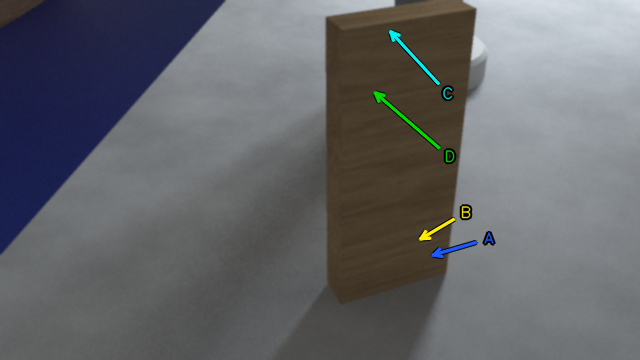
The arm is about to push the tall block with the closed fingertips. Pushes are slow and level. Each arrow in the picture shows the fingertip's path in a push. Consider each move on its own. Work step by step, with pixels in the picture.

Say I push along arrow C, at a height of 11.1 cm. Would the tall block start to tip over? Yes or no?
Center of mass: (393, 161)
Path: (438, 83) to (390, 32)
The push is 11.1 cm up, and the edge of the base is 0.9 cm past the center of mass.
Tipping takes table friction over about 0.1, and most tables have more.
Answer: Yes

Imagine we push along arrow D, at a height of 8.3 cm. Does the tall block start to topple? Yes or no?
Center of mass: (393, 161)
Path: (438, 147) to (375, 93)
The push is 8.3 cm up, and the edge of the base is 0.7 cm past the center of mass.
Tipping takes table friction over about 0.1, and most tables have more.
Answer: Yes
